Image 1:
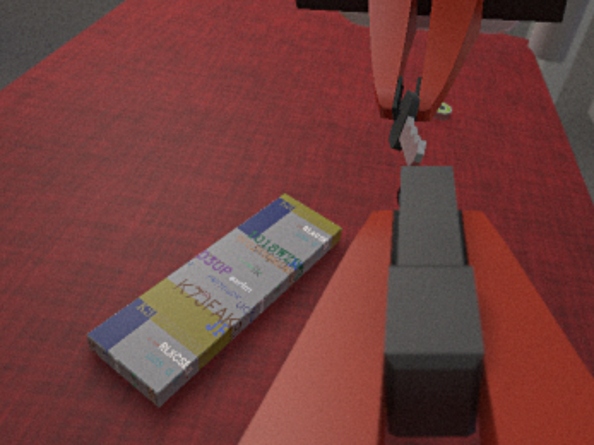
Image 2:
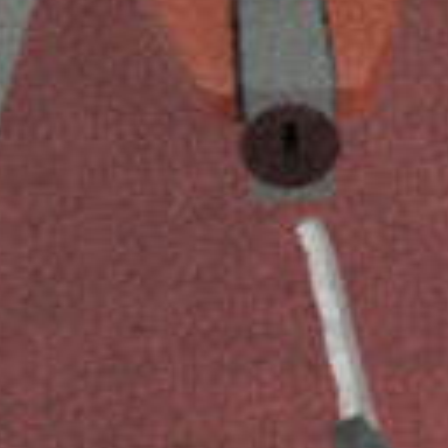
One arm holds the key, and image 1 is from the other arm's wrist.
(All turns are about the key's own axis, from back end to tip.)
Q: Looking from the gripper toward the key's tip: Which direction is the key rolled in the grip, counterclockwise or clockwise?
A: Counterclockwise
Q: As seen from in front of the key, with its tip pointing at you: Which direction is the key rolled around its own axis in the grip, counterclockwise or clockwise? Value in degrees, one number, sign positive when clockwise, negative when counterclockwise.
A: 19
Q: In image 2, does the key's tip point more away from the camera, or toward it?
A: Away
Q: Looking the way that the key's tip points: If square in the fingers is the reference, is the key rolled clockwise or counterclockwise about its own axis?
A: Counterclockwise
